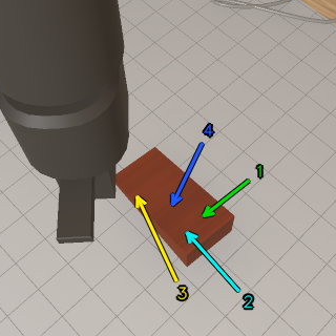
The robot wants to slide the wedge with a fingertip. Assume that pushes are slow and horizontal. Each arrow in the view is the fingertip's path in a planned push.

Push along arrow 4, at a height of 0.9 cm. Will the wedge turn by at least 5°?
Yes.
